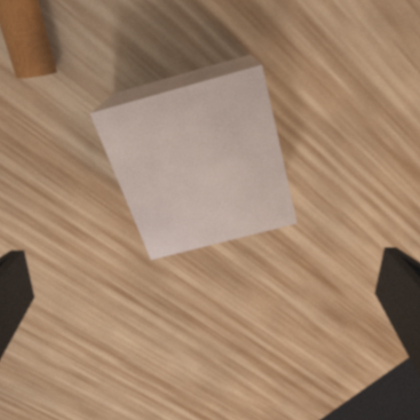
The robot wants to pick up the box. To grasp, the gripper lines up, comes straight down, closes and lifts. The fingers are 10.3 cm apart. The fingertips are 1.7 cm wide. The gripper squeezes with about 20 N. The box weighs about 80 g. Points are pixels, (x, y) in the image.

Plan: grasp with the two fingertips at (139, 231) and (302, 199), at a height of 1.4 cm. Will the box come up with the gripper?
Yes
